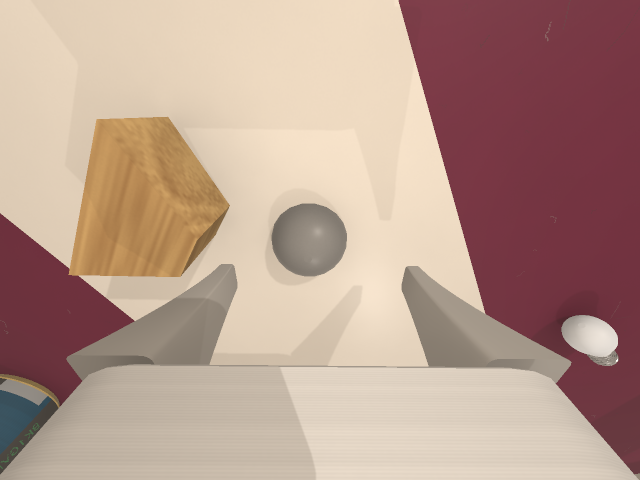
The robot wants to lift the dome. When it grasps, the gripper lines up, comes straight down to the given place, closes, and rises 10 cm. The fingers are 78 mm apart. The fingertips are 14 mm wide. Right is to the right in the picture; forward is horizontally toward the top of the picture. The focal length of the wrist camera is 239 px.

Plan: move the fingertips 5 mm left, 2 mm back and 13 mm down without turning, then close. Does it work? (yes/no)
no

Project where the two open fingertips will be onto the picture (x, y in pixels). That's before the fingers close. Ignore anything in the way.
(234, 262) and (384, 264)

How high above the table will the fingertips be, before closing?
13 mm
